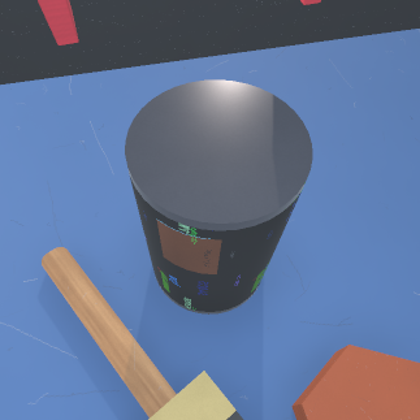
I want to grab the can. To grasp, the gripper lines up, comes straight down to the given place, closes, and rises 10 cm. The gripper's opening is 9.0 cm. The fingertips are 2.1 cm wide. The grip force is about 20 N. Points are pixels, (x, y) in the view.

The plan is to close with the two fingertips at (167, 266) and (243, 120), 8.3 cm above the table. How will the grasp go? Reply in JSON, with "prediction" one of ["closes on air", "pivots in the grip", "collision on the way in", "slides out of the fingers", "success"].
{"prediction": "success"}
